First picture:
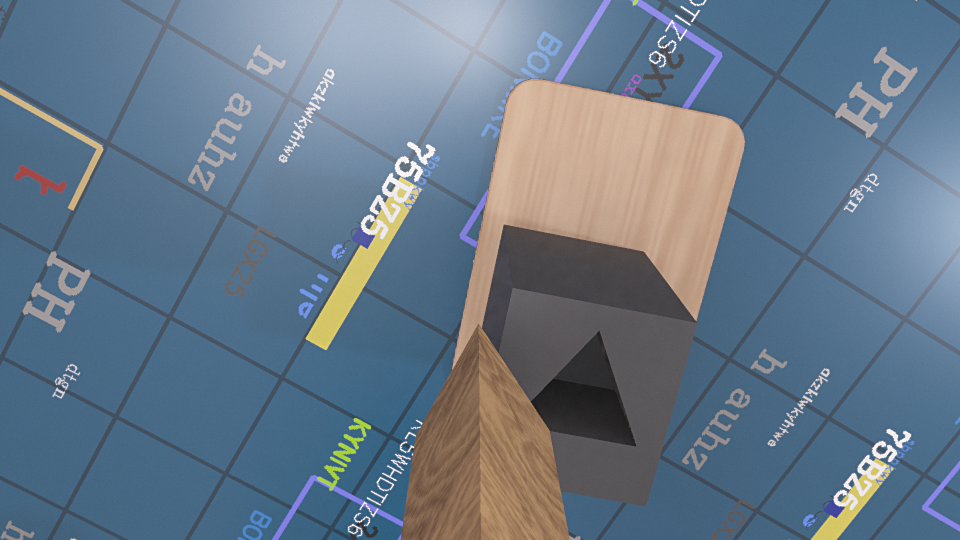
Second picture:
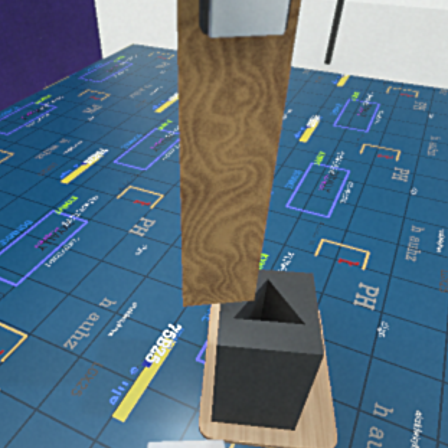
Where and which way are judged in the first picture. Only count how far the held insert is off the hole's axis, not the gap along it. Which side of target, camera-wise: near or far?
Near.

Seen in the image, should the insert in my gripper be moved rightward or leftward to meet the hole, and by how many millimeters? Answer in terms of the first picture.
Rightward, 23.6 mm

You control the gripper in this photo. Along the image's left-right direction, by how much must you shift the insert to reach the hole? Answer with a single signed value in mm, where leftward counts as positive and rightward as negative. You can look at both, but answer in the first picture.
-23.6 mm

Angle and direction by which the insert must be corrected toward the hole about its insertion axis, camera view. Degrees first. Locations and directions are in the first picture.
13° clockwise
